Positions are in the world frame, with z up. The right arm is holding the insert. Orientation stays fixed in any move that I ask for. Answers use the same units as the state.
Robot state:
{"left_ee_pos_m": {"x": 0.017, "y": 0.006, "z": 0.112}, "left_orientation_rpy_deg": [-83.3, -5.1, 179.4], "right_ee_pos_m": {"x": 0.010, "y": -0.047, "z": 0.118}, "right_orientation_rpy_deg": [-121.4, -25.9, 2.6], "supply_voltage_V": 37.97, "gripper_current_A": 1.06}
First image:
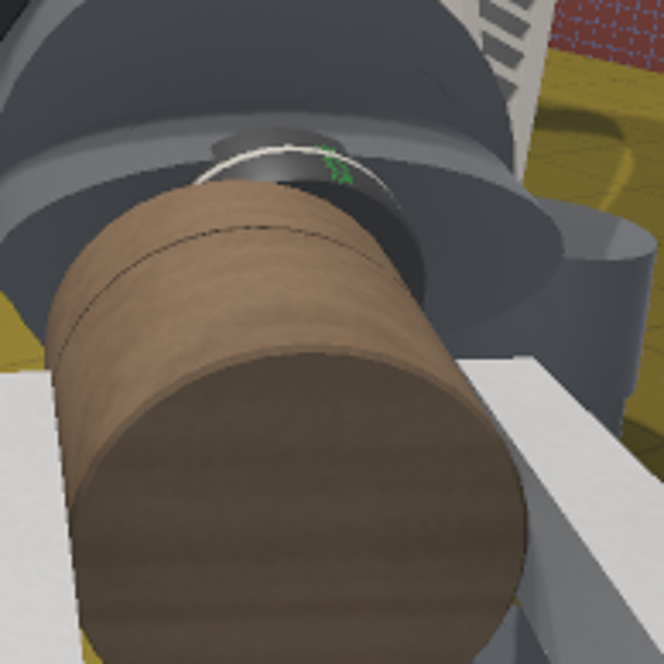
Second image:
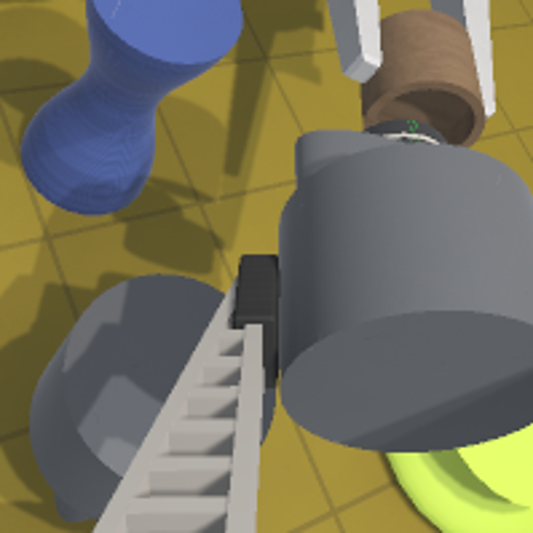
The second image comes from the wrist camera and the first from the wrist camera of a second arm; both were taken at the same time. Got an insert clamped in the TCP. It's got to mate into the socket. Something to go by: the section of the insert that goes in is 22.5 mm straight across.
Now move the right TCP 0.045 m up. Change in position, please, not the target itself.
{"x": 0.000, "y": 0.000, "z": 0.045}
